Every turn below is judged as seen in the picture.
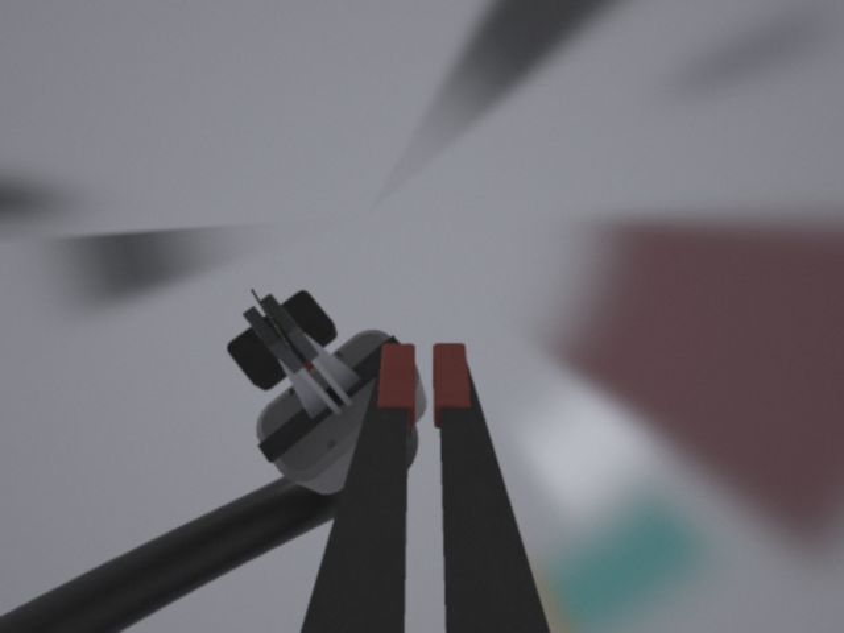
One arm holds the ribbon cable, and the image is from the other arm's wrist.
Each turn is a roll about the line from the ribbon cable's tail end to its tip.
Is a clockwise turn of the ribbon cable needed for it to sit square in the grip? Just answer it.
No

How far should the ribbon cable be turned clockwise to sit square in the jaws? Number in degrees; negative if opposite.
-7.4
